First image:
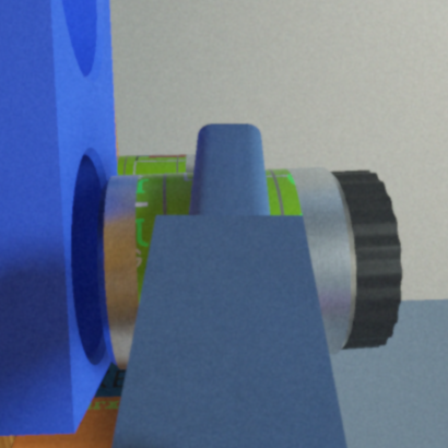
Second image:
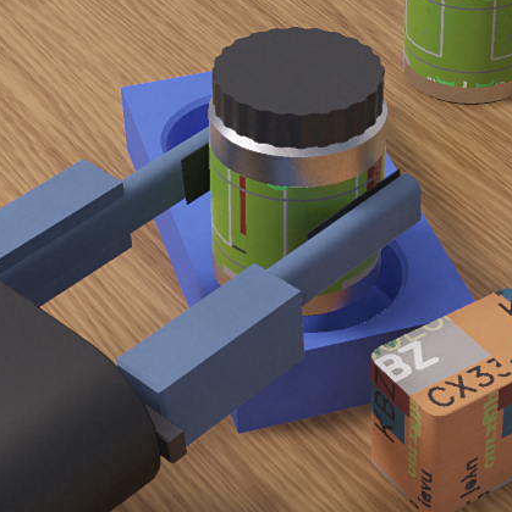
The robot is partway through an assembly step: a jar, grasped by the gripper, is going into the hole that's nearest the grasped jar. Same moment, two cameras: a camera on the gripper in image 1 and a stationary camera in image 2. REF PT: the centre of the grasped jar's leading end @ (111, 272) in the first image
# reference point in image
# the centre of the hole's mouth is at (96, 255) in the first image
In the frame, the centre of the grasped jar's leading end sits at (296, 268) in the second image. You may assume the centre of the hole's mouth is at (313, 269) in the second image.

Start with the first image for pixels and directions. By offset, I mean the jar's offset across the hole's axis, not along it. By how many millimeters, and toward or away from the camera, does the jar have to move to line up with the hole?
6.2 mm away from the camera.
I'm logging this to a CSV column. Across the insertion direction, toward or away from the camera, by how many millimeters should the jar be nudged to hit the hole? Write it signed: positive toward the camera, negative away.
-6.2
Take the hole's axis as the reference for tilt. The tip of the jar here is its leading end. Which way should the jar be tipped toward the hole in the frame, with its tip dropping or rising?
rising
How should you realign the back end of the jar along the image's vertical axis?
Tilt it down
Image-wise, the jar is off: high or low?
Low
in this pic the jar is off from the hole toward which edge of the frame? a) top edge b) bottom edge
b
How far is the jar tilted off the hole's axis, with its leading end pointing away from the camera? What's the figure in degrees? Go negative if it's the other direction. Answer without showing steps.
-2.1
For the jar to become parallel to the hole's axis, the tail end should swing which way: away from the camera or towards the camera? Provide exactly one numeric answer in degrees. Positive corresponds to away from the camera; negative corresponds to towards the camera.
-2.1
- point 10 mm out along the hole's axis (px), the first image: (129, 255)
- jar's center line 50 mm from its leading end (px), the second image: (297, 143)
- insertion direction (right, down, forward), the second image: [0.01, 0.78, 0.62]
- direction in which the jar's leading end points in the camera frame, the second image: [-0.03, 0.80, 0.60]
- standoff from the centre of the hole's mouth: 5.5 mm
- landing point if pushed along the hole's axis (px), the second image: (296, 280)
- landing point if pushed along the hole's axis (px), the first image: (93, 272)
